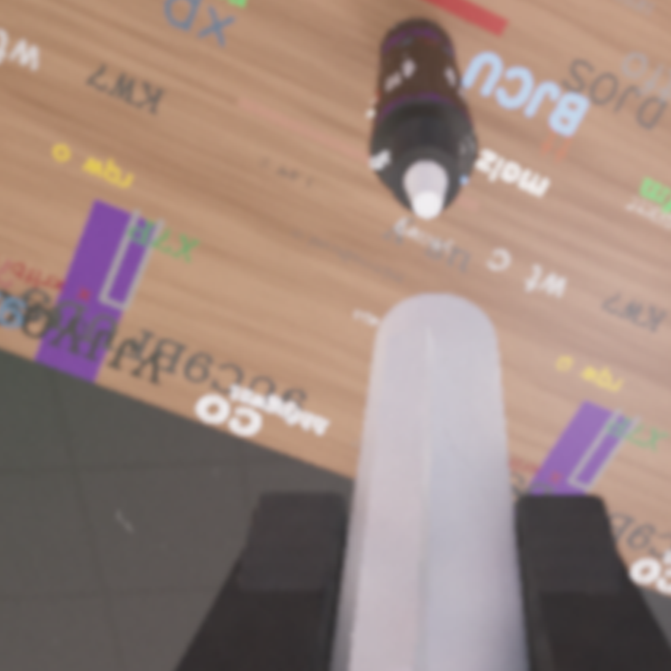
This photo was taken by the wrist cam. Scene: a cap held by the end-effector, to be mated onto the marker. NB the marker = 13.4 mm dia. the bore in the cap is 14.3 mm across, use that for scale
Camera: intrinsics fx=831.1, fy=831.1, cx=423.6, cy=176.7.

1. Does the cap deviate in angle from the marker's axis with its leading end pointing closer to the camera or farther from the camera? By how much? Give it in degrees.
1.2° closer
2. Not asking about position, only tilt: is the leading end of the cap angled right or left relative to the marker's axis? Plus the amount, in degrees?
2.8° right
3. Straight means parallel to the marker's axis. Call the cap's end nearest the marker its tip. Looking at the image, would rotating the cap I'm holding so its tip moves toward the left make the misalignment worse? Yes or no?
No
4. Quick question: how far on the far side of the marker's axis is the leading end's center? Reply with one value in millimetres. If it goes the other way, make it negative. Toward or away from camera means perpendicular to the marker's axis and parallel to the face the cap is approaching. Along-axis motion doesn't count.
10.6
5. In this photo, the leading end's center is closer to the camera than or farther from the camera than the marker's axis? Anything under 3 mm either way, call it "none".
farther
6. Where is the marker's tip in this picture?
x=427, y=204
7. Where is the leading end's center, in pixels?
x=436, y=344
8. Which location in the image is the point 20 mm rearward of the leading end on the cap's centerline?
x=434, y=448
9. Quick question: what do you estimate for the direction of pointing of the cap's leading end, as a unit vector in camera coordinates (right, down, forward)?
[0.02, -0.39, 0.92]
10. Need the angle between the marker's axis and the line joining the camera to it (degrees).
23.3
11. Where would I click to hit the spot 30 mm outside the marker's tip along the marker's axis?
x=434, y=302
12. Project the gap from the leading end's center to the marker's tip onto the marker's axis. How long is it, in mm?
22.7 mm
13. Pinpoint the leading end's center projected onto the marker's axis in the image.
x=432, y=274
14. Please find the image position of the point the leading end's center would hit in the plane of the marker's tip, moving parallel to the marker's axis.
x=430, y=265
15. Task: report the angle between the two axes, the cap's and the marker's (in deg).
3.1
